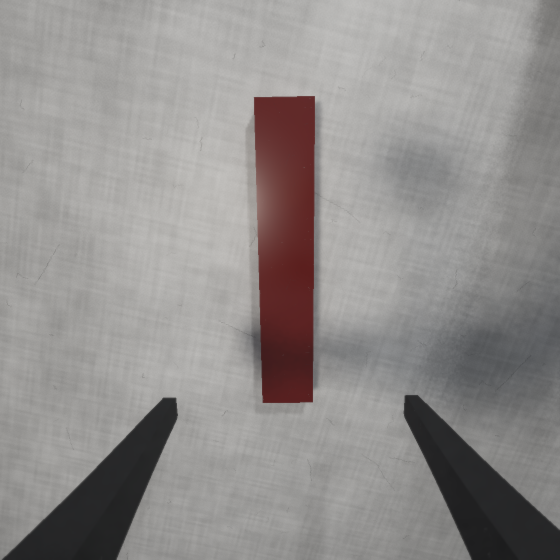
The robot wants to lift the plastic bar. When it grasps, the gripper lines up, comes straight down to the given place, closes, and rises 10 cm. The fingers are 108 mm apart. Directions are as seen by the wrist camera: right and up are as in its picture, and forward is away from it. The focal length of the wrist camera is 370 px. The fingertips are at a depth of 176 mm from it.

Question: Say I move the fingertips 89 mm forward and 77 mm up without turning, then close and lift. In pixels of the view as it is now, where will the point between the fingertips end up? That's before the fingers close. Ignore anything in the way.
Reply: [286, 255]

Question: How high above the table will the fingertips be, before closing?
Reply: 8 mm

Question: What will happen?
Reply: It's held firmly, and lifts cleanly.

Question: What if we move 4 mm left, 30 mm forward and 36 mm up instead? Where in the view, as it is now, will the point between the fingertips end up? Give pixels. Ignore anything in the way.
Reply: [280, 322]

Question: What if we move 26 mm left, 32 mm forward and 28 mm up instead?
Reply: [242, 337]

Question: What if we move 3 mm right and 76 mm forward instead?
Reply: [291, 367]

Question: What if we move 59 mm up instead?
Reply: [289, 281]

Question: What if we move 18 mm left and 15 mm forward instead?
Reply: [255, 395]

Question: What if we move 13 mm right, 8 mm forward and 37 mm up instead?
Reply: [316, 325]

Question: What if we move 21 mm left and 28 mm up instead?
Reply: [245, 346]

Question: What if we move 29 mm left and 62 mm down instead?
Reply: [228, 534]
